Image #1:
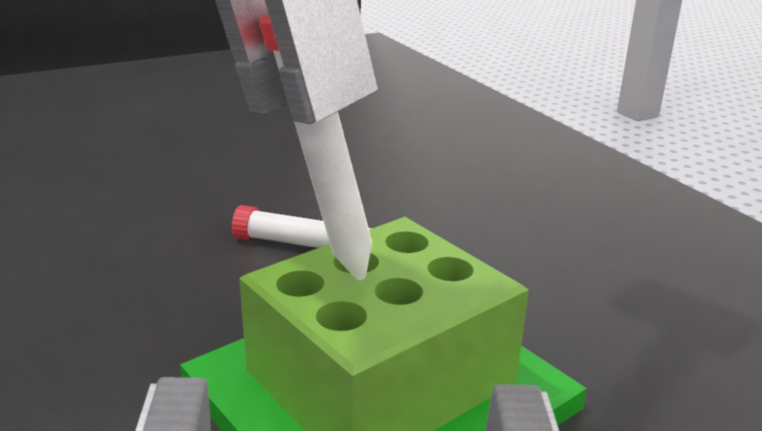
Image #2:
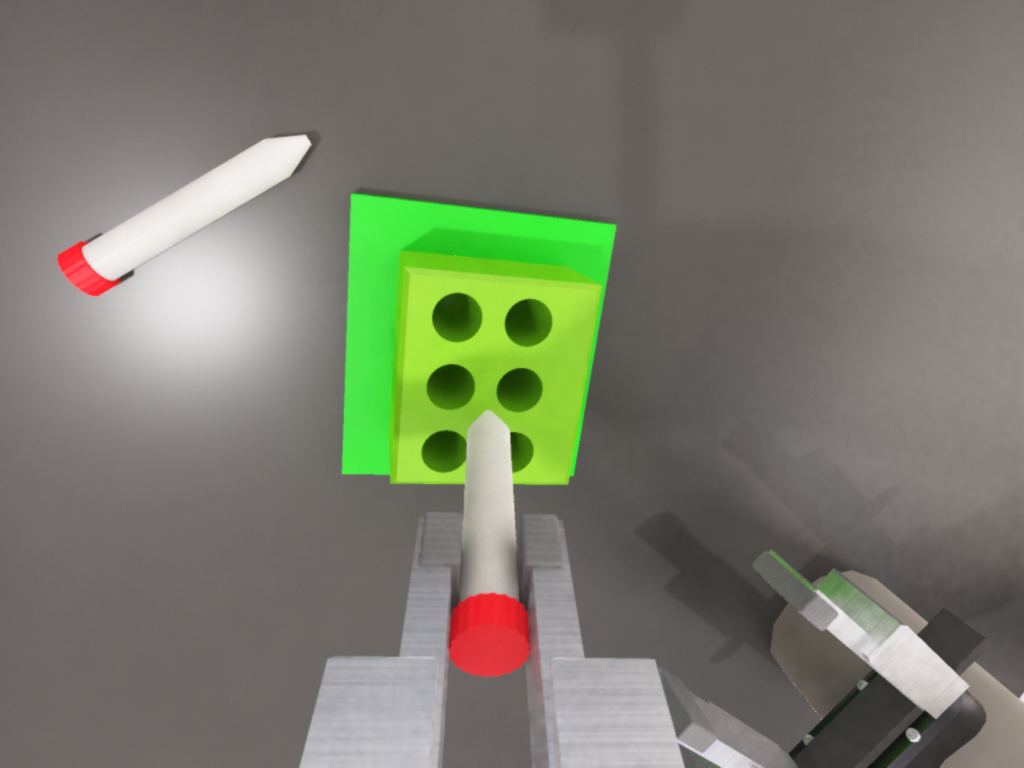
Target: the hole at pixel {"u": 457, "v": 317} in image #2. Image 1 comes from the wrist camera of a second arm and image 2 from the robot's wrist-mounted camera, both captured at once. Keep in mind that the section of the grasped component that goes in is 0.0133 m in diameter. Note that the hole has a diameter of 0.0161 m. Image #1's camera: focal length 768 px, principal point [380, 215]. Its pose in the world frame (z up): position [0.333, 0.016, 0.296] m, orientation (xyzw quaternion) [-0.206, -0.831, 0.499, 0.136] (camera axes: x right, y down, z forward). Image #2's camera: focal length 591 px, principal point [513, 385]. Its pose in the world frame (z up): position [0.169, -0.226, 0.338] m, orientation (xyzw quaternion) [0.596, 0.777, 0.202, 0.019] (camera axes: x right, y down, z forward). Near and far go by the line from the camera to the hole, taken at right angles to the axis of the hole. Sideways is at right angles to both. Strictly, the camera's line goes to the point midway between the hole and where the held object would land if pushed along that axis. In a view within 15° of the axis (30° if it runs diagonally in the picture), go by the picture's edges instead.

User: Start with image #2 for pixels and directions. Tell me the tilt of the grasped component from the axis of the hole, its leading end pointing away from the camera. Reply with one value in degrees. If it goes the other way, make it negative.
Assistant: -5
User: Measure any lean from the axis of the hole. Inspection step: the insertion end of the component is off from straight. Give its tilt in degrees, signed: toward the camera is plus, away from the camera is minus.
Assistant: 5°
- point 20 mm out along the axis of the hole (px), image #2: [466, 334]
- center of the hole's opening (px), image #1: [406, 241]
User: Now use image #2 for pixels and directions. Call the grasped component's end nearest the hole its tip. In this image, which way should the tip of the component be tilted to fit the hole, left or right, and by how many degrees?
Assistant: Left, 13 degrees
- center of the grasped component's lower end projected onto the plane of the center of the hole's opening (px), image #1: [360, 284]
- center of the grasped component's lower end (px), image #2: [488, 414]
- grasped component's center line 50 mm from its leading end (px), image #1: [322, 140]
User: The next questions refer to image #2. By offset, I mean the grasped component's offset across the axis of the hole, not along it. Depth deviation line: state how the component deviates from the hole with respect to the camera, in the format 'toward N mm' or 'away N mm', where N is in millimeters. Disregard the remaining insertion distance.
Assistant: away 33 mm
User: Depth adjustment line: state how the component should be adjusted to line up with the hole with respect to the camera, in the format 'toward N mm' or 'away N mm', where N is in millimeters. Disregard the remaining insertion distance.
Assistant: toward 33 mm
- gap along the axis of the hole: 0.3 cm
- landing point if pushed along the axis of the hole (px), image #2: [486, 410]
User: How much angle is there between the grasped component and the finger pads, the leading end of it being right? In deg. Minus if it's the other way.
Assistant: 0
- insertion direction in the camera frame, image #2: [-0.21, -0.34, 0.92]
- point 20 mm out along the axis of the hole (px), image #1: [409, 193]
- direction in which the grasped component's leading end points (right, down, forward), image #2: [-0.04, -0.50, 0.87]
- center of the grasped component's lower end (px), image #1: [360, 277]
